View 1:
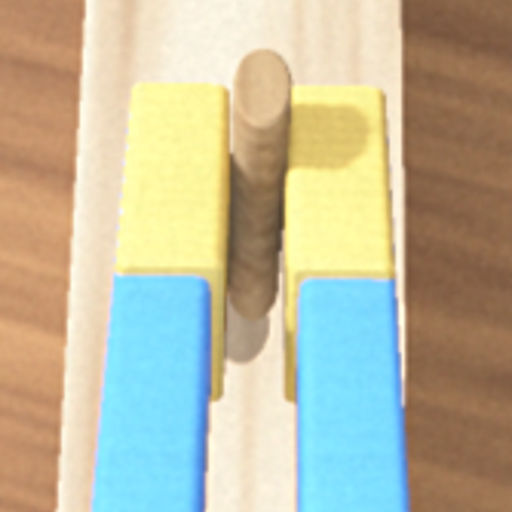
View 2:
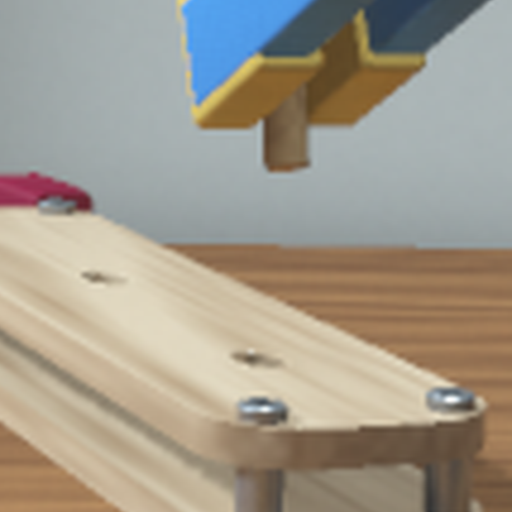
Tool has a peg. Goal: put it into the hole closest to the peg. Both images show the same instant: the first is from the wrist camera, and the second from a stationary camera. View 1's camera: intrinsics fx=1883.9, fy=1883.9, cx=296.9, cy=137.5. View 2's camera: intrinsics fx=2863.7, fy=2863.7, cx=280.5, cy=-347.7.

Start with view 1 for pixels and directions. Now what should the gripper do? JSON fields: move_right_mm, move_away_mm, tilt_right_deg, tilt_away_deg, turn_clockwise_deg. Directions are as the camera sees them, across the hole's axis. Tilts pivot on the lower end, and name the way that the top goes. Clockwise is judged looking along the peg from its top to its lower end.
{"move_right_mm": -0.9, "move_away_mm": 3.1, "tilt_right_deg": -1, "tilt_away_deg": -16, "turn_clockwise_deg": 0}
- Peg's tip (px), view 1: [252, 285]
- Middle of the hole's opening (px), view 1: [242, 319]
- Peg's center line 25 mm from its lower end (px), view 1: [261, 105]
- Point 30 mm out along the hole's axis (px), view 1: [242, 219]
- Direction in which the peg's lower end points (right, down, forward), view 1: [-0.05, 0.60, 0.80]
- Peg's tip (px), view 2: [287, 168]
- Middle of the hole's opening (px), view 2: [260, 358]
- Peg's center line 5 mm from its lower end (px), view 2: [284, 123]
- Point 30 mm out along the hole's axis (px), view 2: [271, 89]
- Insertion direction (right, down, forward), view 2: [-0.04, 1.00, -0.04]
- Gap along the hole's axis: 21.6 mm
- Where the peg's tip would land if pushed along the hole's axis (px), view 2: [279, 364]
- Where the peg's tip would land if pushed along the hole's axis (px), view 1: [251, 350]
